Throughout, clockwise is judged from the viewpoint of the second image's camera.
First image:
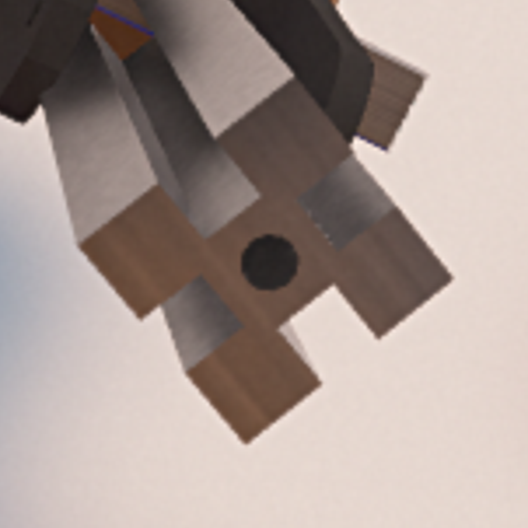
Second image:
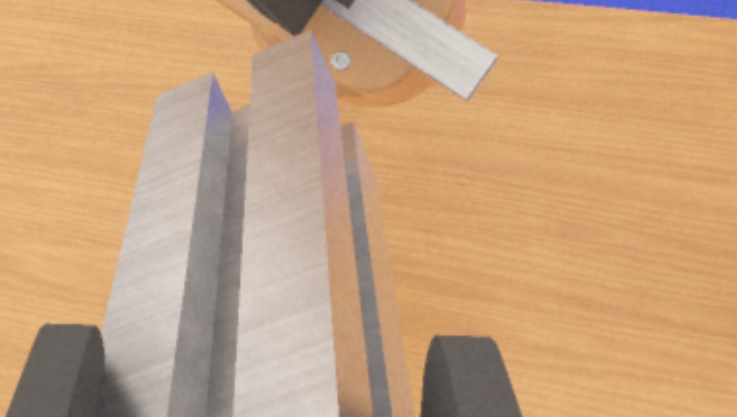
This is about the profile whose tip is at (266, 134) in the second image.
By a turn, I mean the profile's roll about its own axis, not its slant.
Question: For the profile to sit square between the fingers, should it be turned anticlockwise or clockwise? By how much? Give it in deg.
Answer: 25° clockwise

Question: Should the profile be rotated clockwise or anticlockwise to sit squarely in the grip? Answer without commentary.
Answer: clockwise
